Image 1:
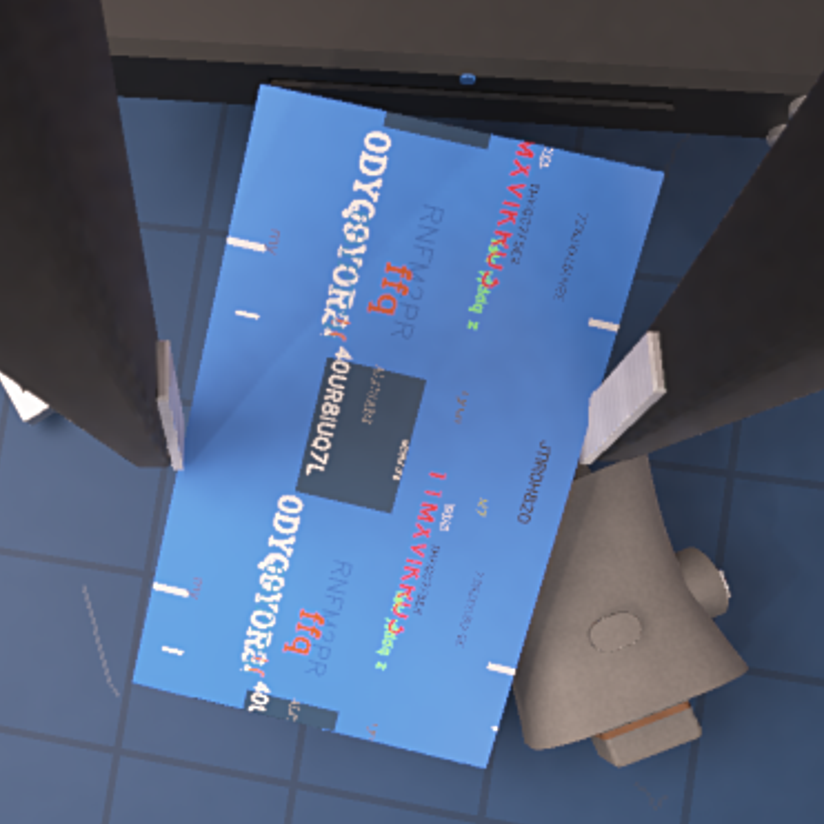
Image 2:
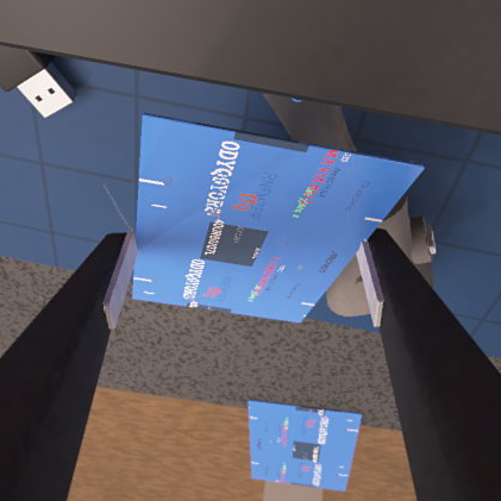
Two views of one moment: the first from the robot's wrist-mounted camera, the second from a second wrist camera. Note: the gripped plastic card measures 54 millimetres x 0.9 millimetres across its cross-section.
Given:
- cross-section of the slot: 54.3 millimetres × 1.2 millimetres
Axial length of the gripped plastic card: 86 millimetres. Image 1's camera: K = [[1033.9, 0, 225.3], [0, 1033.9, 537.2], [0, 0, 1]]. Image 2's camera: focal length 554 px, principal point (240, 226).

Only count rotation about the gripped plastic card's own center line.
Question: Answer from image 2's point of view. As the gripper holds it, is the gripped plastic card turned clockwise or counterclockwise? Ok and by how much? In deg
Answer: clockwise, 4.0°

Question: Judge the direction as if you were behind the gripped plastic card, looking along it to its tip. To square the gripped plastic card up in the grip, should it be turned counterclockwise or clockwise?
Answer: clockwise
